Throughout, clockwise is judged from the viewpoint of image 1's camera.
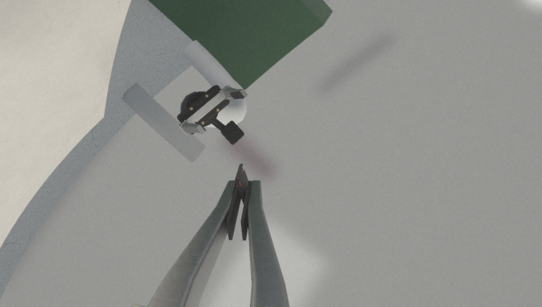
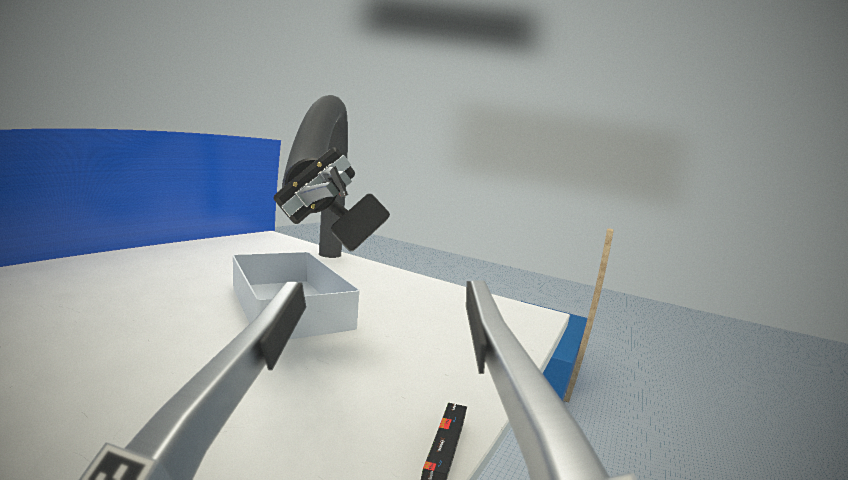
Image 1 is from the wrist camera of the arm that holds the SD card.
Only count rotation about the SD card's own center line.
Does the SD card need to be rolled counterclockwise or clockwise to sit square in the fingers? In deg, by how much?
clockwise, 15 degrees
